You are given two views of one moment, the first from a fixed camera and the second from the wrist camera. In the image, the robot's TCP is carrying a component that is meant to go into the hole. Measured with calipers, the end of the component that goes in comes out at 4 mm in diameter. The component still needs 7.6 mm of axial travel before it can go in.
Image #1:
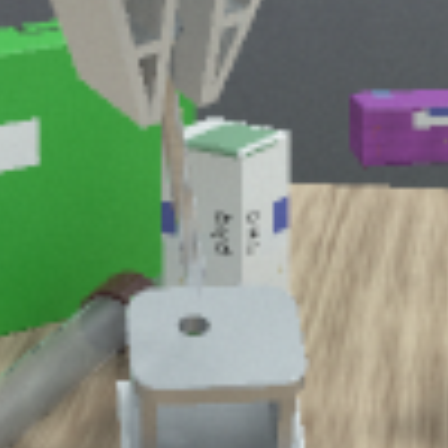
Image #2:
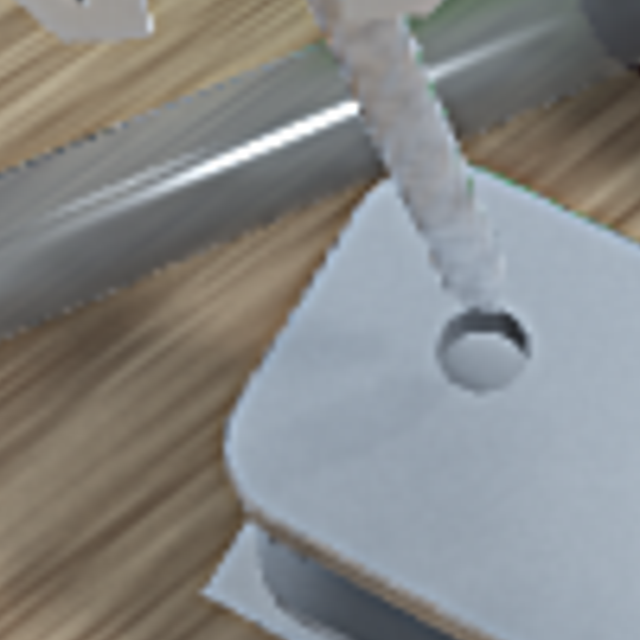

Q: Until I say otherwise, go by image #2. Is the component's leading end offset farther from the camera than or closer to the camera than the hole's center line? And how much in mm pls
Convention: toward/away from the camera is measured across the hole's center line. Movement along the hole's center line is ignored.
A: 0.3 mm closer

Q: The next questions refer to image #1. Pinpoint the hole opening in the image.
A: [193, 325]

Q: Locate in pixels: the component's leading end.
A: [198, 296]

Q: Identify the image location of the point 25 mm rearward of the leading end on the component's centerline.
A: [183, 201]

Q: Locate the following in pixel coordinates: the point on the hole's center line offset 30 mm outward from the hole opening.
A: [196, 204]

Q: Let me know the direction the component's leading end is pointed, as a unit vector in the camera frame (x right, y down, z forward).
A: [0.08, 0.65, 0.76]

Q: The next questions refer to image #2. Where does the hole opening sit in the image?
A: [482, 349]

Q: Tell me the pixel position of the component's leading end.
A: [490, 310]

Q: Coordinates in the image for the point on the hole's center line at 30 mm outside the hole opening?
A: [477, 148]

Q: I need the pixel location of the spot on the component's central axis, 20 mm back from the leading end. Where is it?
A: [431, 177]

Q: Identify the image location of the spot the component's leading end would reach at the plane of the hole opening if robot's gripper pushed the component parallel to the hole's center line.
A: [491, 354]

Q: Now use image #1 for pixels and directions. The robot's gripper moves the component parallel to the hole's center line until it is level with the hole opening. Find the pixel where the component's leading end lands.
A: [197, 325]
